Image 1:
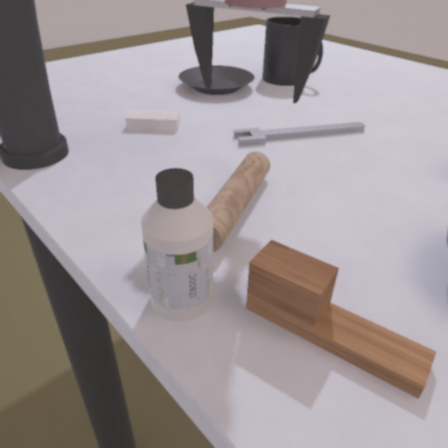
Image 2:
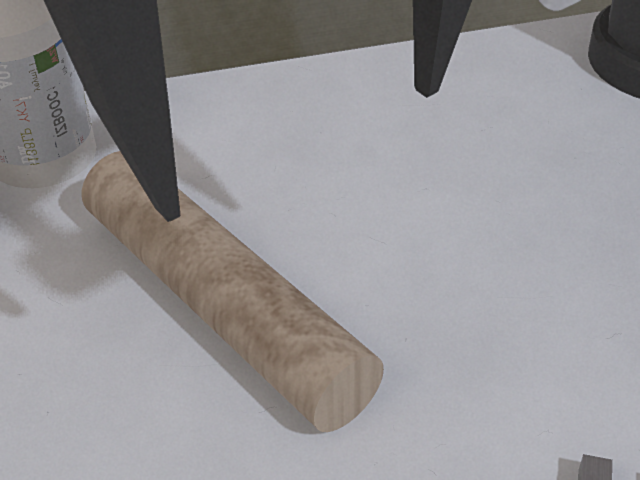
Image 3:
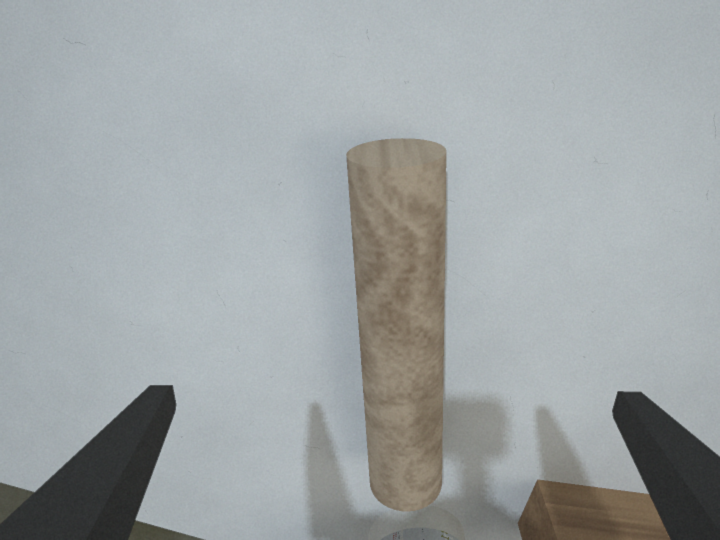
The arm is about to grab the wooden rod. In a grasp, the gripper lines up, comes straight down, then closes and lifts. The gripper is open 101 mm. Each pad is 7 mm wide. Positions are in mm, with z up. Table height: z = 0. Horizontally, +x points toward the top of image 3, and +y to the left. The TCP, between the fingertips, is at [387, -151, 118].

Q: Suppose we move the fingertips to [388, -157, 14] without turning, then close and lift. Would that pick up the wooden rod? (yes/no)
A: yes
